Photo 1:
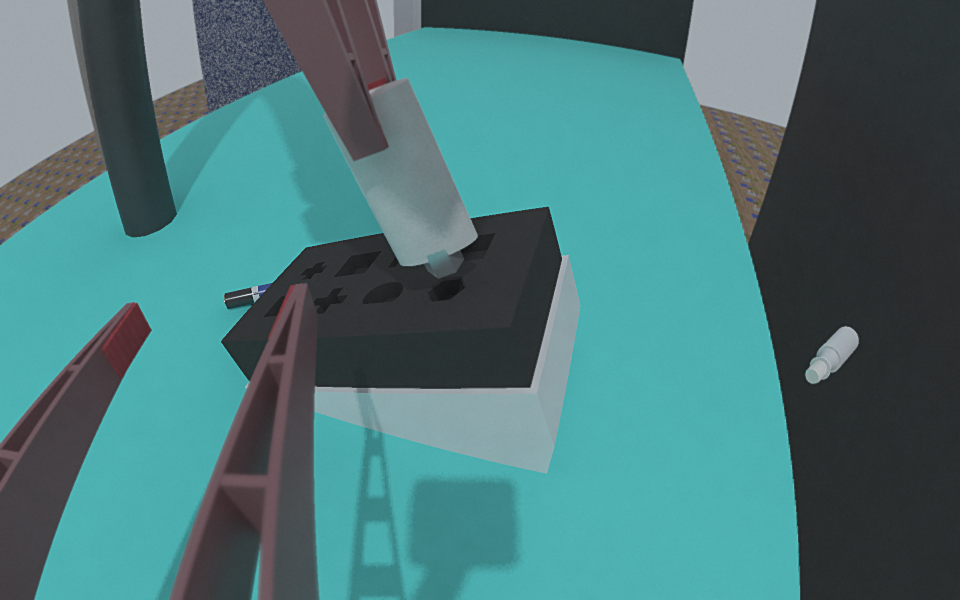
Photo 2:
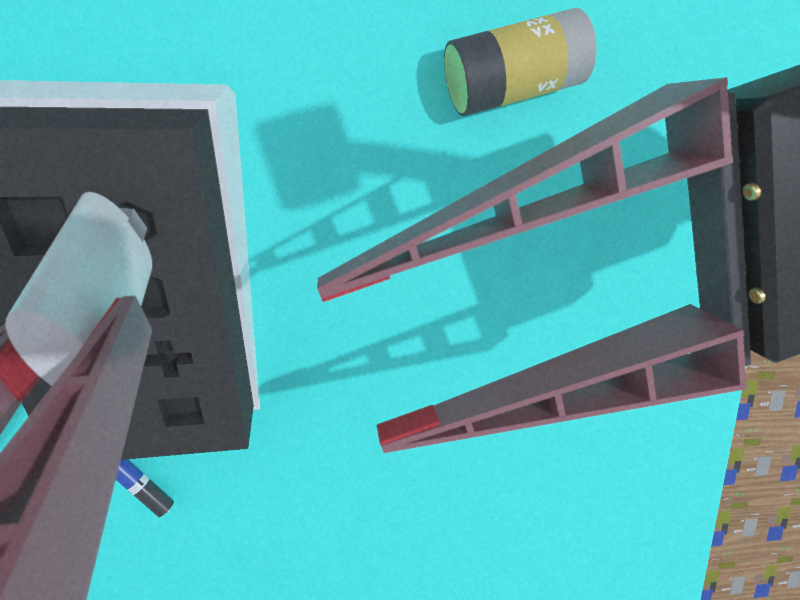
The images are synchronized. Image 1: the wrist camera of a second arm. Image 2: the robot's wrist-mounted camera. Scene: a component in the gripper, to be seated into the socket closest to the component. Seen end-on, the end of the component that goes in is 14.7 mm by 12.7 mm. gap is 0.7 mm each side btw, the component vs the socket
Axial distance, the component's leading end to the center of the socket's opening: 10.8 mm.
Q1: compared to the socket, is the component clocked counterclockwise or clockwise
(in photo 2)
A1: counterclockwise
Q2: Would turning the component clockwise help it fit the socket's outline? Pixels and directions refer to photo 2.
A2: Yes.
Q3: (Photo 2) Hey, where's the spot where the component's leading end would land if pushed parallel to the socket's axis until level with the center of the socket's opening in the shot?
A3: (132,212)
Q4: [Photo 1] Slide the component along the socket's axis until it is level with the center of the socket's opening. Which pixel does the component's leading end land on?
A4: (455,289)
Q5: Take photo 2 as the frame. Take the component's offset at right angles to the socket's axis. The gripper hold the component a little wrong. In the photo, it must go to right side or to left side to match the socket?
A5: Left side
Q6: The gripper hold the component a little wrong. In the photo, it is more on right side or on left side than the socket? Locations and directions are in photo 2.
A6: Right side
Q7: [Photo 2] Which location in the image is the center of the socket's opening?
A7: (132,225)
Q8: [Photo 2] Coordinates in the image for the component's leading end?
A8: (122,225)
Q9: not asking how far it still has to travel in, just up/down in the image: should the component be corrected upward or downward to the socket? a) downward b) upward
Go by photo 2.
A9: a
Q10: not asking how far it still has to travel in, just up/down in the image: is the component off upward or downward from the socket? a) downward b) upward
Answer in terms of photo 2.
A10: b
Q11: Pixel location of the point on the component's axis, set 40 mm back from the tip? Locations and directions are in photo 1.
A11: (402,176)
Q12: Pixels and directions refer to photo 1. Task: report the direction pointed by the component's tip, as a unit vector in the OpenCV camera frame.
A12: [0.33, 0.72, 0.61]
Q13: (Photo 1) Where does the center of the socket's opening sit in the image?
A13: (445,288)
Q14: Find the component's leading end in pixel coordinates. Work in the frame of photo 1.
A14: (446,266)
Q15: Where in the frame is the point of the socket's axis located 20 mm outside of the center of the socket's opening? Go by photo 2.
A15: (113,251)
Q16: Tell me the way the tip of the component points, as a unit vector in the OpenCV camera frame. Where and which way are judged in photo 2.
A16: [-0.27, -0.53, 0.80]
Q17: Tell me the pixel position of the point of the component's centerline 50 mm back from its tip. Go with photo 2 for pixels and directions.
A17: (86,309)
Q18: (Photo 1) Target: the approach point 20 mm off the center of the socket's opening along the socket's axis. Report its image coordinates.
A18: (428,245)
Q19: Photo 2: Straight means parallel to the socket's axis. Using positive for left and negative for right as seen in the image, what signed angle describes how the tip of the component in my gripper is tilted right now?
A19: 7°
